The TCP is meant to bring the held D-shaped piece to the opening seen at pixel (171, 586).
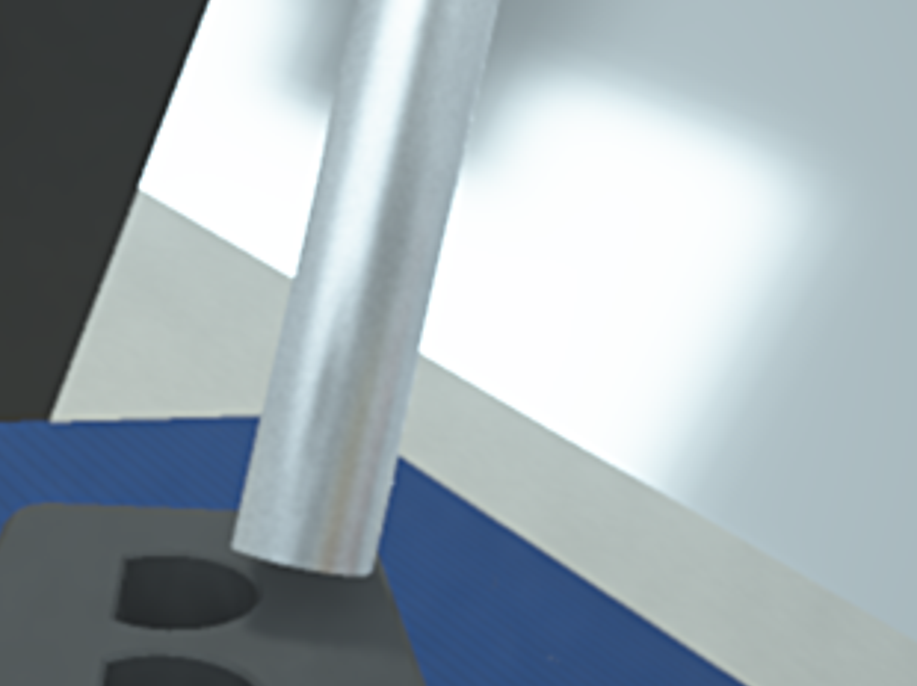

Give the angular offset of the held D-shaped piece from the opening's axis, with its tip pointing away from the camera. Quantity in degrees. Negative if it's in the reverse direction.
-14
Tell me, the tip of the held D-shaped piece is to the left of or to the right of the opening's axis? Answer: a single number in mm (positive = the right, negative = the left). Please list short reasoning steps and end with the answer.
Tip at (286, 549), opening at (171, 586)
Gap along the axis ≈ 5.8 mm
Pushed straight in, it lands at (283, 592)
Its miss has a component of 112.6 px to the right
Scale that way ≈ 7.93 px/mm
Offset = 112.6 / 7.93 = 14.2 mm
So: 14.2
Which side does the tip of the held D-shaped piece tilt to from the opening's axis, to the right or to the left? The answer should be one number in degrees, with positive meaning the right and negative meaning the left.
-10
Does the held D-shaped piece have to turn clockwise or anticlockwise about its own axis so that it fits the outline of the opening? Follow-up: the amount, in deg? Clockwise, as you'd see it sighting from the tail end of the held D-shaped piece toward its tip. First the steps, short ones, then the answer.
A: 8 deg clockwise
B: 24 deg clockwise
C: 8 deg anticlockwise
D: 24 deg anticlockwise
Across its tip, its midline runs from (220, 533) to (353, 565)
Matched to the opening, that would run from (219, 534) to (352, 563)
So it's rolled about 8° clockwise
So: C
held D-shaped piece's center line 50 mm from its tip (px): (373, 161)
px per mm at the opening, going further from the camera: 3.5
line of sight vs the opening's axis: 65 deg
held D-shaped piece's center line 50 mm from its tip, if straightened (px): (313, 145)
